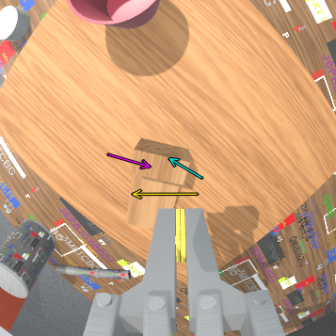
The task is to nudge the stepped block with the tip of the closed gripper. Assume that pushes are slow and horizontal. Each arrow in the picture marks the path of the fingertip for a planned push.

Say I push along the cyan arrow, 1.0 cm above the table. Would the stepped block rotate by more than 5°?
Yes.
